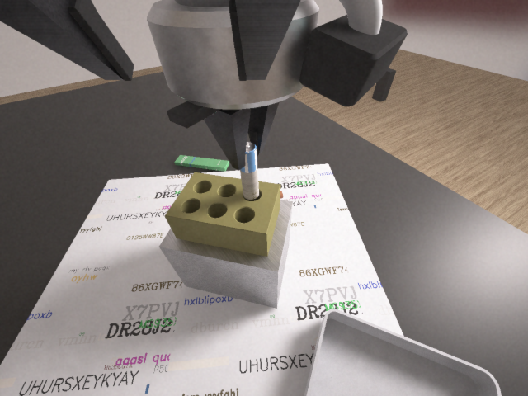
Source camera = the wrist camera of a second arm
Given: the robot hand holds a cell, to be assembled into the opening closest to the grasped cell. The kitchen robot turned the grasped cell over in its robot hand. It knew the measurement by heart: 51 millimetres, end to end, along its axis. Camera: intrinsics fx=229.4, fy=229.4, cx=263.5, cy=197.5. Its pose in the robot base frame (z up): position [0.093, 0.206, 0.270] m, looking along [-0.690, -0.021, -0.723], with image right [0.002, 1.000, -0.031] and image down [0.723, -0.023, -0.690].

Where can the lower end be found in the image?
(251,194)
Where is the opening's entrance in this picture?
(252,194)
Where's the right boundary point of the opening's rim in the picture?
(261,193)
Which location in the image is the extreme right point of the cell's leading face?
(259,193)
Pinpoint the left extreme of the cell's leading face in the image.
(243,194)
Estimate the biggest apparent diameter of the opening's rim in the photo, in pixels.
18
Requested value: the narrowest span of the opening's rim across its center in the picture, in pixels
13
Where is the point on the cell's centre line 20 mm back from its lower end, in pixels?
(249,177)
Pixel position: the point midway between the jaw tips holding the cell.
(248,159)
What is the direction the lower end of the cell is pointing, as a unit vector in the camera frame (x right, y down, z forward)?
[0.03, 0.69, 0.72]
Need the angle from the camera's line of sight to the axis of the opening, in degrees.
44.8
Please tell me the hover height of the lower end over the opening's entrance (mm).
0.1
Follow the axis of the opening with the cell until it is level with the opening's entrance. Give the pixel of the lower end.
(251,194)
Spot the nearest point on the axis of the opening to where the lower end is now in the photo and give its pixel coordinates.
(252,194)
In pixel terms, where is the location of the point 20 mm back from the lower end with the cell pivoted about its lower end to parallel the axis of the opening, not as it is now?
(249,177)
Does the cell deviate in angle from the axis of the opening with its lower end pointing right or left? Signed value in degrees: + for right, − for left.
0.0
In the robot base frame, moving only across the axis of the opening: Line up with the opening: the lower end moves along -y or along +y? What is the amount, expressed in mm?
0.9 mm +y
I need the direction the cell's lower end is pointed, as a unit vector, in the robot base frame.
[0.00, 0.00, -1.00]
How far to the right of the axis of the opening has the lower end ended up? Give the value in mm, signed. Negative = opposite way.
-0.9
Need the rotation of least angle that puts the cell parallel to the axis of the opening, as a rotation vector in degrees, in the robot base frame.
[0, 0, 0]
